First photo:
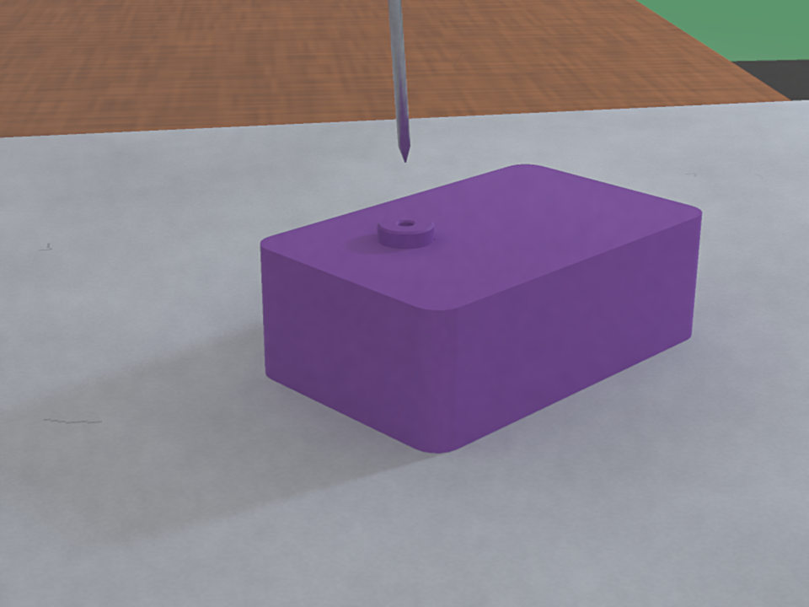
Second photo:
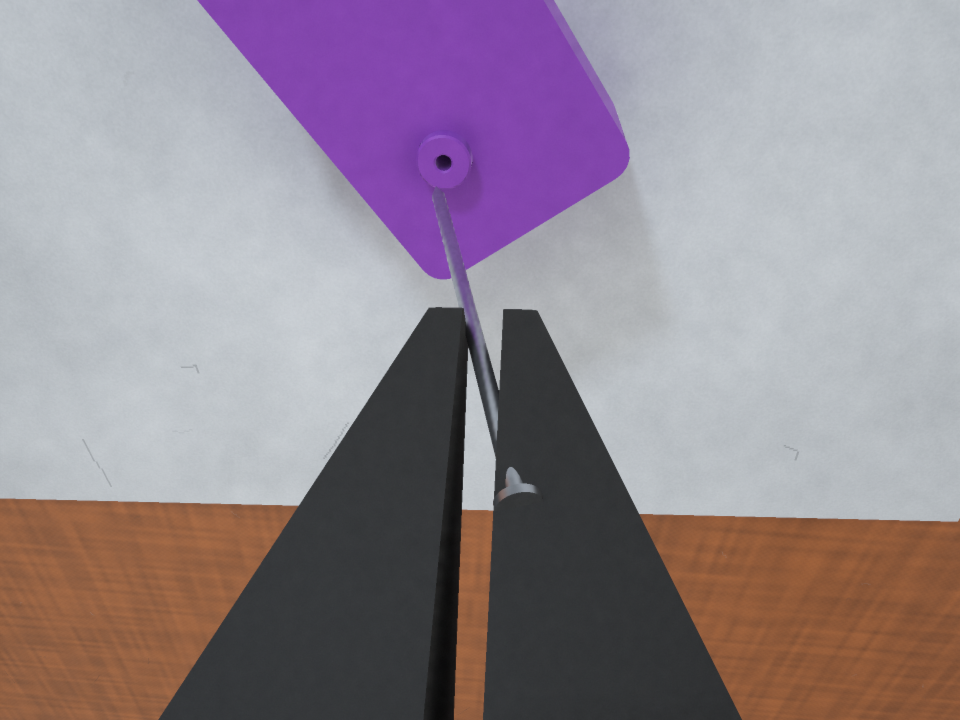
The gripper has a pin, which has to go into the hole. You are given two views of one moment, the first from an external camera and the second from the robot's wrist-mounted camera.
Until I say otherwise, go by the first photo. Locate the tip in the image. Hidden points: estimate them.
[405, 162]
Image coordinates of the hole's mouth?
[405, 223]
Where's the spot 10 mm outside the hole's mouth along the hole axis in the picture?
[405, 169]
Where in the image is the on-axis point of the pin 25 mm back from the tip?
[396, 31]
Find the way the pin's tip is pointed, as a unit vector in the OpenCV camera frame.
[0.06, 0.81, 0.59]
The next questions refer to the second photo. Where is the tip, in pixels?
[436, 187]
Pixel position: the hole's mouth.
[443, 163]
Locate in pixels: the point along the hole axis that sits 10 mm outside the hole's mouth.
[437, 184]
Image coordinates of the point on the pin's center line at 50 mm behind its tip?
[488, 390]
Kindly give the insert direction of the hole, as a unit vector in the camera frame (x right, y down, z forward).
[0.07, -0.59, 0.81]
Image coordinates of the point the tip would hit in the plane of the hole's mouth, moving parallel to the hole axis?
[443, 163]
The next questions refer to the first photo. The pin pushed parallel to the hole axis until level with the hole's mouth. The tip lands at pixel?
[405, 223]
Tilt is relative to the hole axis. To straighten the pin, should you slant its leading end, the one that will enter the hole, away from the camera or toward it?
toward
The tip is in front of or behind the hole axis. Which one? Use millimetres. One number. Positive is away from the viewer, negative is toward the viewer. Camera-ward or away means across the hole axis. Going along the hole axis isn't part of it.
0.0
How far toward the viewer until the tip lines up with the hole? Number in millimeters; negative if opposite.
0.0
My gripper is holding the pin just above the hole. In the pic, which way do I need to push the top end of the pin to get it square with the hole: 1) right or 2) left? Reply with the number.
1
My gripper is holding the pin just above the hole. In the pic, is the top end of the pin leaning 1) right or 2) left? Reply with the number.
2
